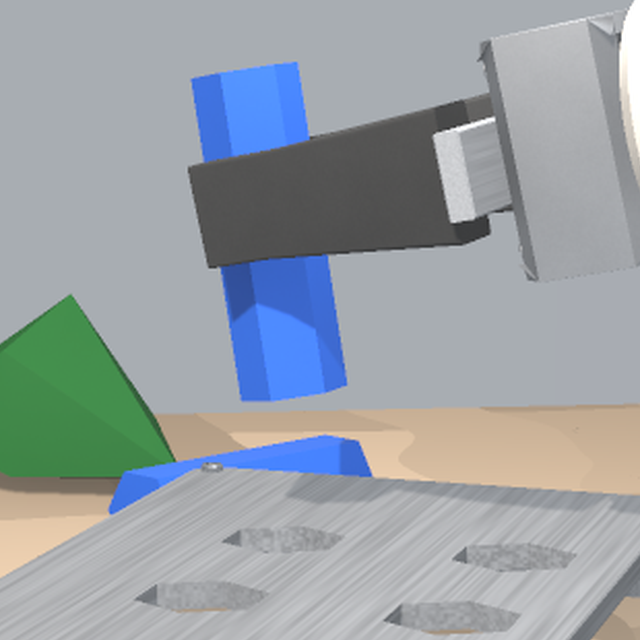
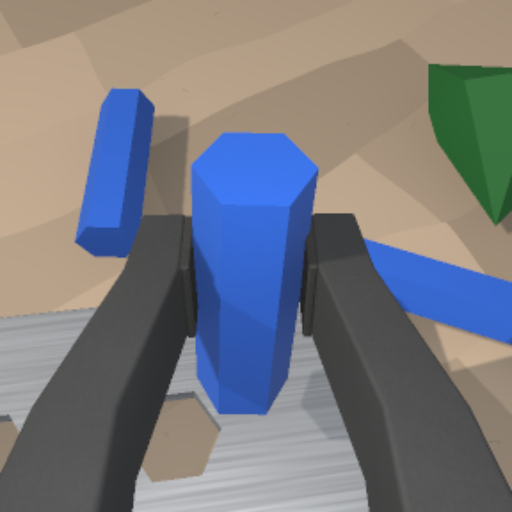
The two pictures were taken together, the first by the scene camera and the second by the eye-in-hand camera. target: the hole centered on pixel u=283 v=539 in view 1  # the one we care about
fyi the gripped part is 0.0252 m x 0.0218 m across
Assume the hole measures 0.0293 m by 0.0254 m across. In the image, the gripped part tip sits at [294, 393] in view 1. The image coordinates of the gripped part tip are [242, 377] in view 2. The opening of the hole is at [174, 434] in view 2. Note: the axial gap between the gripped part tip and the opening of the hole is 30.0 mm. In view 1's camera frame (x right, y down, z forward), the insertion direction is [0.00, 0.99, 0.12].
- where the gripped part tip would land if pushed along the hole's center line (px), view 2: [239, 413]
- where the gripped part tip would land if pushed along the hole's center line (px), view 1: [293, 519]
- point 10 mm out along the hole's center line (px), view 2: [172, 424]

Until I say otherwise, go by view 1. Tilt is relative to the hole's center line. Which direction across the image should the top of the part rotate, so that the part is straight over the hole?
Right

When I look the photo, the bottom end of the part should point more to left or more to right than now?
left
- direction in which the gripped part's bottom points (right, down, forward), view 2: [-0.03, 0.75, 0.67]

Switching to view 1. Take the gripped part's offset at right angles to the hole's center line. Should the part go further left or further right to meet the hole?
left

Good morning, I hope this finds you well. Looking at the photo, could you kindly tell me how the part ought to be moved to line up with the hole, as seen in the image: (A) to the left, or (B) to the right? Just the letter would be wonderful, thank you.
A

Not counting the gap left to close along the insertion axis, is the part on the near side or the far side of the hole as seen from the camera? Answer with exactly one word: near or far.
far

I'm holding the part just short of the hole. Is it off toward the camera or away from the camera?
It's off away from the camera.
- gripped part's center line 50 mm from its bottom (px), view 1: [261, 182]

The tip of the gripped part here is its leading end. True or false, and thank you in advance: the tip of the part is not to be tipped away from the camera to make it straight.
False

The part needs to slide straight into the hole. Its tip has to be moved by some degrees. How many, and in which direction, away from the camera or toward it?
4 degrees, away from the camera.

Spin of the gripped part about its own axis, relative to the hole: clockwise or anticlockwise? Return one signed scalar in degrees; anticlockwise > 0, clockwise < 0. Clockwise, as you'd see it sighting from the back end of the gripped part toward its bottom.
-8
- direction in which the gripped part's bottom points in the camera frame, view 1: [0.15, 0.99, 0.03]
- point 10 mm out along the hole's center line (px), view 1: [283, 496]
